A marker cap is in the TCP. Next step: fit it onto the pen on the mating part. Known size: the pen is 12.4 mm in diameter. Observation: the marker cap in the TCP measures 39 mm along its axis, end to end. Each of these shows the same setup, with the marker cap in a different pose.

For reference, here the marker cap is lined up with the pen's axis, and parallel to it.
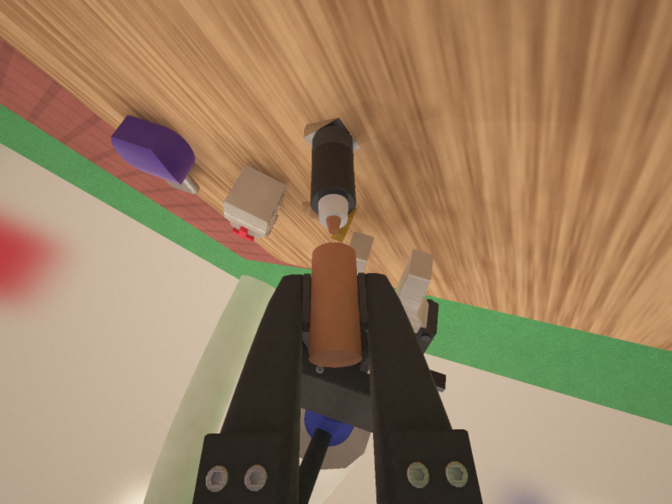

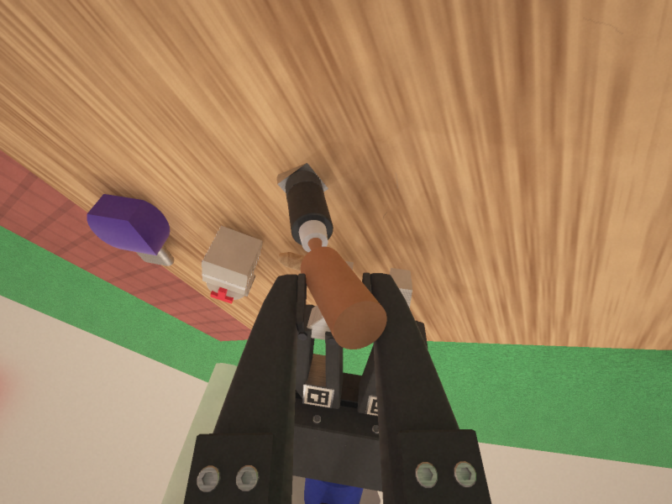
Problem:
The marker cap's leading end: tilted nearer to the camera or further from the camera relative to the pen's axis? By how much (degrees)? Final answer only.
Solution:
Further, 13.9 degrees
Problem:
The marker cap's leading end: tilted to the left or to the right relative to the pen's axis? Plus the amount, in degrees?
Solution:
Left, 11.0 degrees
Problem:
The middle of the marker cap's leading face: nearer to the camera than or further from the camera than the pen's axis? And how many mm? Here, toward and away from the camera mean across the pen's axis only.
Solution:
Nearer, 4.6 mm
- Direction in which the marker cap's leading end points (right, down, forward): [-0.32, -0.40, 0.86]

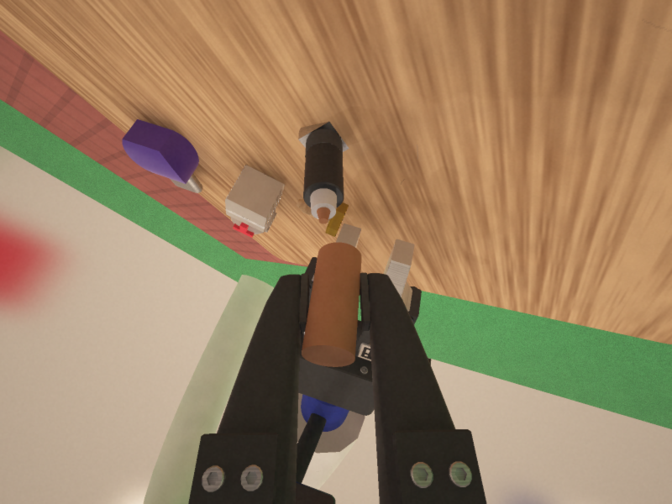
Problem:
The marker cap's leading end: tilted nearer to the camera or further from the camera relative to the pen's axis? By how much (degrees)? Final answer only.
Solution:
Further, 2.9 degrees
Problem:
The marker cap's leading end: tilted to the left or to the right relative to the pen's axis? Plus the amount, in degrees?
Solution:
Right, 6.5 degrees
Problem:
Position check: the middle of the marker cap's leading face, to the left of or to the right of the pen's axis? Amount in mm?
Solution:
Right, 6.5 mm
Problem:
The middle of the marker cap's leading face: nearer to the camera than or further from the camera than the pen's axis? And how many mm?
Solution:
Nearer, 10.5 mm
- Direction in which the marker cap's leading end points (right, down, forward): [0.10, -0.78, 0.62]

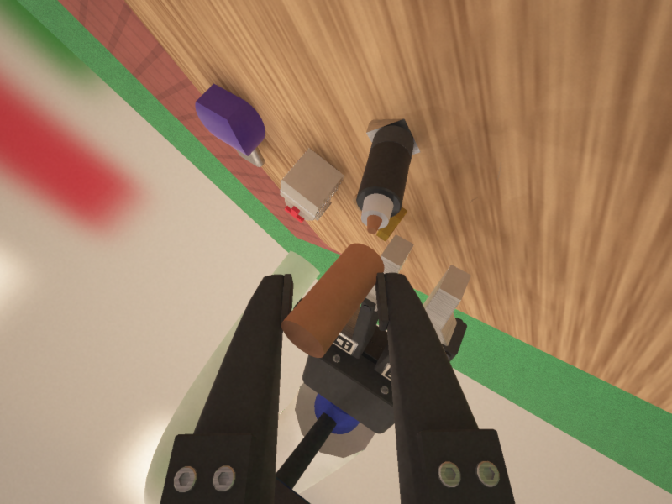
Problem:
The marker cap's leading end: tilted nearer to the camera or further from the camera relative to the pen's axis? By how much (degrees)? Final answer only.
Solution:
Further, 7.4 degrees
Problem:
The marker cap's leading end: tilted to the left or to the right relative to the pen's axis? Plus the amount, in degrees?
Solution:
Right, 19.5 degrees
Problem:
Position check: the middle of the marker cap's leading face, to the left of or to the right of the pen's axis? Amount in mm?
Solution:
Right, 0.1 mm
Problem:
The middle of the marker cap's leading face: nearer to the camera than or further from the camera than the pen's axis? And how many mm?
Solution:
0.0 mm
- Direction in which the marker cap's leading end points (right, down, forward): [0.55, -0.61, 0.57]

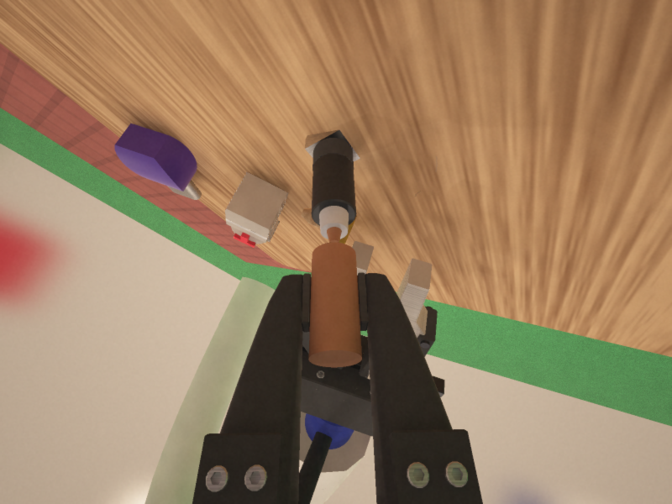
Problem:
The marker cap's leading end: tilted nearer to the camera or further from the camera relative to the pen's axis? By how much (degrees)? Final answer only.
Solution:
0.0 degrees
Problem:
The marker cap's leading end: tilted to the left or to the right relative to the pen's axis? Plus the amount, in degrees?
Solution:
0.0 degrees
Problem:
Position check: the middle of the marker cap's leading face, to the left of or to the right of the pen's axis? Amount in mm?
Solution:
Left, 0.2 mm
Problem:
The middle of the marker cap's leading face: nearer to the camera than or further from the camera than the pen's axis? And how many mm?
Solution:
Nearer, 5.0 mm
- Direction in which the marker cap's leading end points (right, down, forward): [-0.01, -0.82, 0.58]

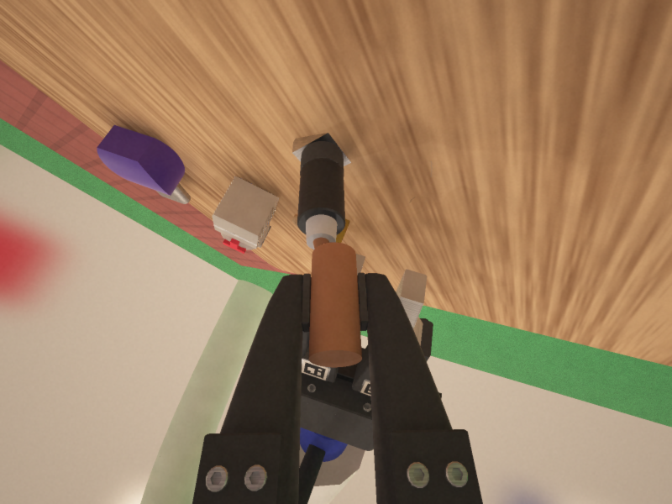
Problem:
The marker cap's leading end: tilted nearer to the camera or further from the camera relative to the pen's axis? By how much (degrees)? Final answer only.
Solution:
0.0 degrees
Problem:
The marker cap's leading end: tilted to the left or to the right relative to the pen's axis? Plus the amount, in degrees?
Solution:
0.0 degrees
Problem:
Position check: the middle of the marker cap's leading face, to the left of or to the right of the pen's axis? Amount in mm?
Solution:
Right, 4.8 mm
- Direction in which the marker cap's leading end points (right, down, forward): [-0.01, -0.82, 0.58]

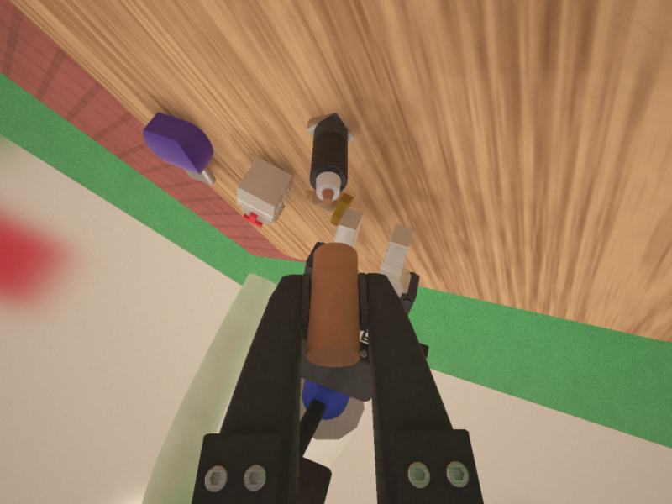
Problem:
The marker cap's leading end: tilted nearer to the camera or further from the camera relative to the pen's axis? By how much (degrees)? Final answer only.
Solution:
Further, 0.5 degrees
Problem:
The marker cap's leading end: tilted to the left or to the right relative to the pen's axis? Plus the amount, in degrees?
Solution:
0.0 degrees
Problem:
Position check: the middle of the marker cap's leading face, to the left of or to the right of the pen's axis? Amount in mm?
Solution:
Right, 4.3 mm
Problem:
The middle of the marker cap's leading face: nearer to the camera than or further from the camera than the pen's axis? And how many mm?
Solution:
Nearer, 13.0 mm
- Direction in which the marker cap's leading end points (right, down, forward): [0.02, -0.79, 0.61]

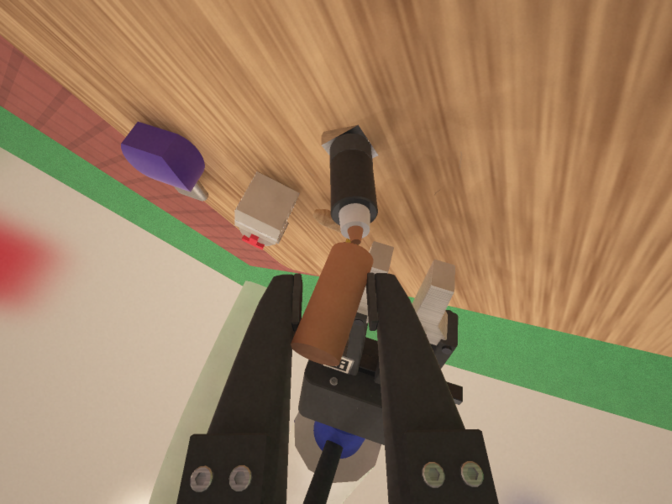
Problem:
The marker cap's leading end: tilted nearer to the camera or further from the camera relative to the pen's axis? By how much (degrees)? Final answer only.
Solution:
Nearer, 0.8 degrees
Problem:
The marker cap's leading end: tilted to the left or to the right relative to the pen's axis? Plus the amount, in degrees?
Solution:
Right, 20.1 degrees
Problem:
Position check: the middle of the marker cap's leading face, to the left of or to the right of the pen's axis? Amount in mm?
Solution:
Left, 1.6 mm
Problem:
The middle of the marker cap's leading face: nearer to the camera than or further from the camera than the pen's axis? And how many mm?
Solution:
Further, 0.6 mm
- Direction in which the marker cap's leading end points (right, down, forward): [0.33, -0.79, 0.52]
